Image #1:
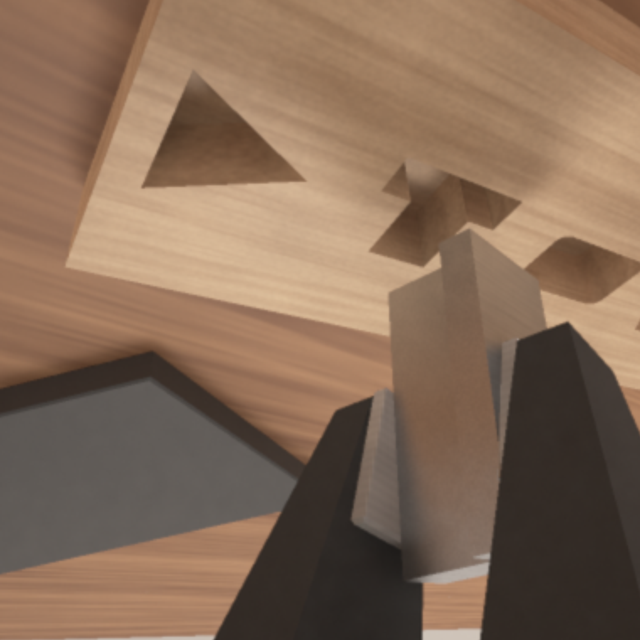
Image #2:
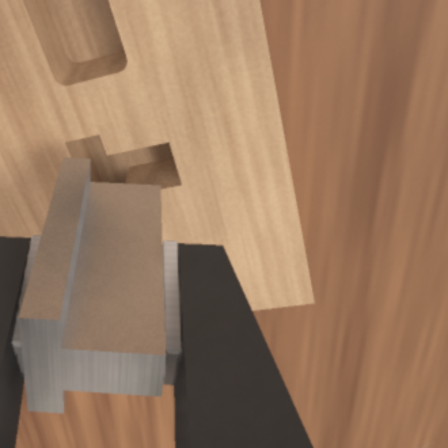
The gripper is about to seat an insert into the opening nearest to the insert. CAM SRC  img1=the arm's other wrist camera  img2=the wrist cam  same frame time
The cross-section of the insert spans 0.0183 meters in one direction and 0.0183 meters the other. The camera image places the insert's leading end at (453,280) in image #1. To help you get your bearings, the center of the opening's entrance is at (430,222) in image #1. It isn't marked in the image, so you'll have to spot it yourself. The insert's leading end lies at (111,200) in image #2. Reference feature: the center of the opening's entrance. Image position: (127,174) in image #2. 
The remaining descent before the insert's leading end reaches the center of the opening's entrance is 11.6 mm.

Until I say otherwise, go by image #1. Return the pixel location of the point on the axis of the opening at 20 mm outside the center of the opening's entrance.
(447,332)
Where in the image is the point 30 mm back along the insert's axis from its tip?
(477,486)
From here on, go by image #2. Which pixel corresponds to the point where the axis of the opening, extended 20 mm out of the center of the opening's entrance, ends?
(115,233)
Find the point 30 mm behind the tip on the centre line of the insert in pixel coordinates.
(99,316)
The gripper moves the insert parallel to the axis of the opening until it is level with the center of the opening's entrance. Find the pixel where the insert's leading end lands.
(119,169)
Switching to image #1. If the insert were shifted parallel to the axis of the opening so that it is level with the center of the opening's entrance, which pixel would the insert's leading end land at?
(443,220)
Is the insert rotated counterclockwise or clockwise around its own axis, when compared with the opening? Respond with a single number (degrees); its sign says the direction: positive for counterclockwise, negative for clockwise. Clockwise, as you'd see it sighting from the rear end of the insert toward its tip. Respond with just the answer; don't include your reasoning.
-19
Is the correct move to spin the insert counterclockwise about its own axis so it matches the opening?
Yes
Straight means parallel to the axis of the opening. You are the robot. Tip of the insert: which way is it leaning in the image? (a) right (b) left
a
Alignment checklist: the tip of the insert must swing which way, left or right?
left
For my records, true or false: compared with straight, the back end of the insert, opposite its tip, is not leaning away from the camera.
False
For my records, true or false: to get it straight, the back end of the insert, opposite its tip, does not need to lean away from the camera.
True
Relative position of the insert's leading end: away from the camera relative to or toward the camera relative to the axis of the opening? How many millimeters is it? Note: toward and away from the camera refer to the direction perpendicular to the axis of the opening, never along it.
Toward, 0.1 mm
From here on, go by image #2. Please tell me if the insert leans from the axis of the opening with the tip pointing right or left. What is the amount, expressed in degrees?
Left, 4 degrees
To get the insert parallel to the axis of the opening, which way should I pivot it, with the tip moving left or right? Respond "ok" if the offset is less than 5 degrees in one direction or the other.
ok
